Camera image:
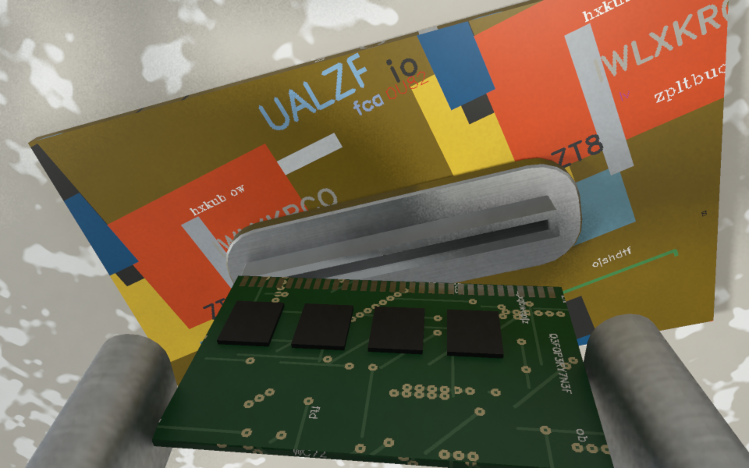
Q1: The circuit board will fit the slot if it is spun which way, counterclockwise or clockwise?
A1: counterclockwise
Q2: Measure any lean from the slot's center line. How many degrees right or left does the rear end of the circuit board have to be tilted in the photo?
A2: 6° right.
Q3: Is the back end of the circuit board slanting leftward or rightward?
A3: It slants leftward.
